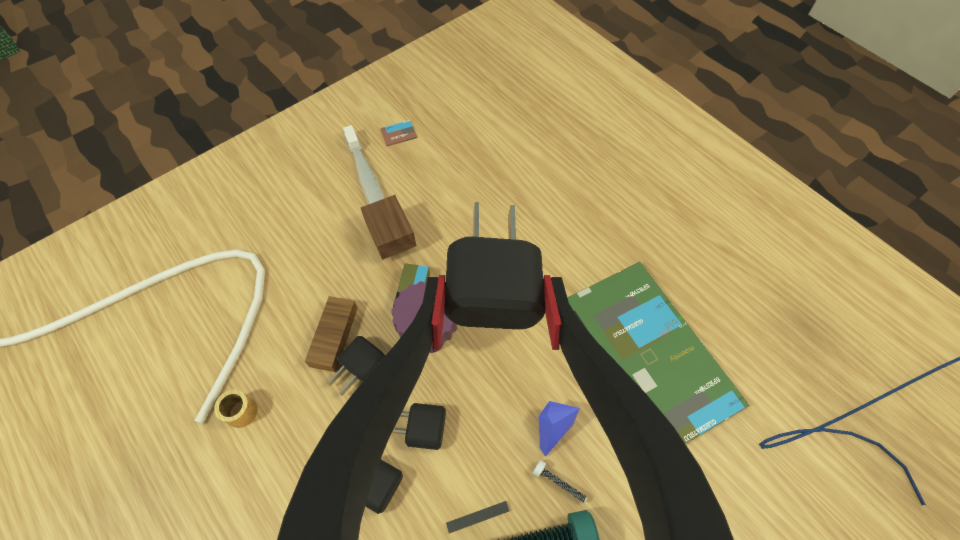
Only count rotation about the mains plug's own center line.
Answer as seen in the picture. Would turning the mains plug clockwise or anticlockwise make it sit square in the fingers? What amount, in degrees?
7° anticlockwise
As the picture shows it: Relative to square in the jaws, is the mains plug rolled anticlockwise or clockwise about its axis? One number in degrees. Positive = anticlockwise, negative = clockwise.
-7
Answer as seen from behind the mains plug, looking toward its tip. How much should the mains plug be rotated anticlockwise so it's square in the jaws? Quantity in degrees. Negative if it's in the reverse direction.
7
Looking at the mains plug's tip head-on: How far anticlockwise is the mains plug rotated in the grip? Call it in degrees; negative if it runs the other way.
7
